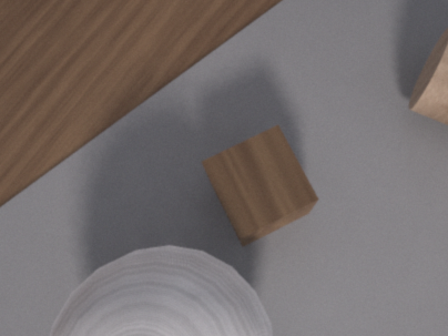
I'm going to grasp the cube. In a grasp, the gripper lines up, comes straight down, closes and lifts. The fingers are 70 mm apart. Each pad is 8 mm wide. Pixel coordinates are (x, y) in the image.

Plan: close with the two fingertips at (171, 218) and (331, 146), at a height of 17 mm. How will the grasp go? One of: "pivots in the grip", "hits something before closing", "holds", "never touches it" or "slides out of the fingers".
holds
